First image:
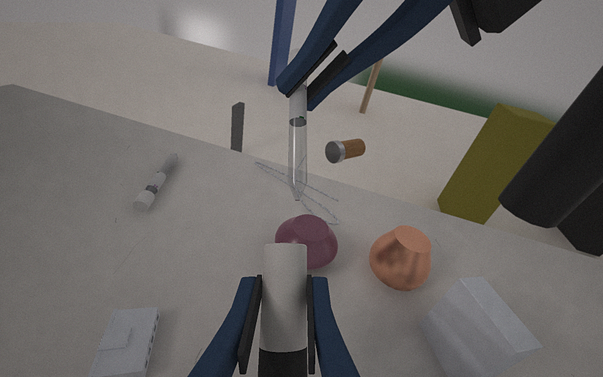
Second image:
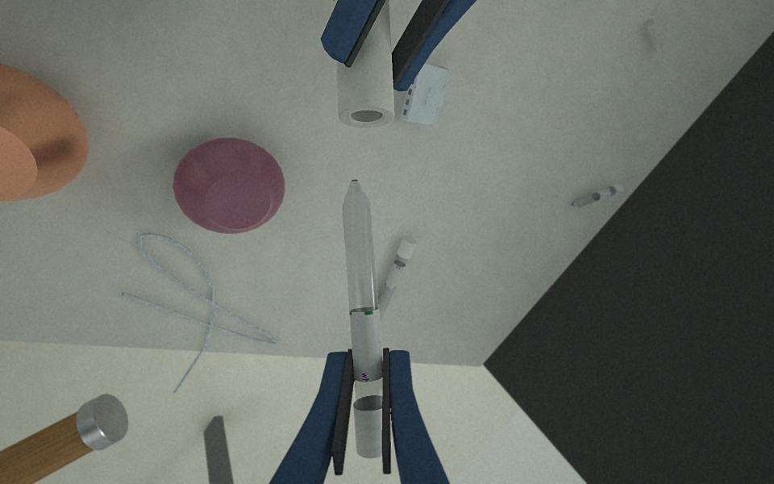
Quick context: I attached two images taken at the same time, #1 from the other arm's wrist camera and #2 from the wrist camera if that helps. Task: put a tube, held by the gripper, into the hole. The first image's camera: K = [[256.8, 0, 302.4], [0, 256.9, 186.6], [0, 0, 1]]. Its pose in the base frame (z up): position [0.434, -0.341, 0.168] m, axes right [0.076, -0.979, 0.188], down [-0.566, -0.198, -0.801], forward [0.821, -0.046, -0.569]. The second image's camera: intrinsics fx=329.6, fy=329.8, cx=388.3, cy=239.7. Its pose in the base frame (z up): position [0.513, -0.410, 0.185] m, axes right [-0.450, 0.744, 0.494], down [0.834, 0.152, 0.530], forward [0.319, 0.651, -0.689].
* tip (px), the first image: (297, 200)
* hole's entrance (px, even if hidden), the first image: (285, 245)
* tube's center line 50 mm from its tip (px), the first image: (298, 115)
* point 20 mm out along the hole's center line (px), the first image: (286, 205)
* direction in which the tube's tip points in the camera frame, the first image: [0.00, 0.96, -0.29]
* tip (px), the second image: (354, 180)
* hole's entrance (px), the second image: (366, 118)
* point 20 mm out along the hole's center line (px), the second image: (369, 172)
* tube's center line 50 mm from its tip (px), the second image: (365, 323)
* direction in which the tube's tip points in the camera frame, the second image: [-0.08, -1.00, 0.05]
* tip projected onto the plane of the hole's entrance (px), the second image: (351, 115)
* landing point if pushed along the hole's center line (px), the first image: (297, 245)
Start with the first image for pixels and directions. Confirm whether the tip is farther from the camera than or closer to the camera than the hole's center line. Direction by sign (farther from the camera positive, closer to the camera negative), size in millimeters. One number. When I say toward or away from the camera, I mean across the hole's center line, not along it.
1.8
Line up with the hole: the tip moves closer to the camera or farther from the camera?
closer
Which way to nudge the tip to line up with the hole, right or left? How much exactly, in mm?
left, 5.5 mm
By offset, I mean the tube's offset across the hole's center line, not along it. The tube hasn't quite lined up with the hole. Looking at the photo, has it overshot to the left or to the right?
It has overshot to the right.
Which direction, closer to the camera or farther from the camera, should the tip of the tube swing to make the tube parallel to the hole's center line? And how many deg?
closer, 2°
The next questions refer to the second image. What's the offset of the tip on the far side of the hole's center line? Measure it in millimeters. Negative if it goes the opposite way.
-2.3
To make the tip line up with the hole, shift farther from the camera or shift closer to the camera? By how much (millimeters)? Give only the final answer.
farther, 2.3 mm
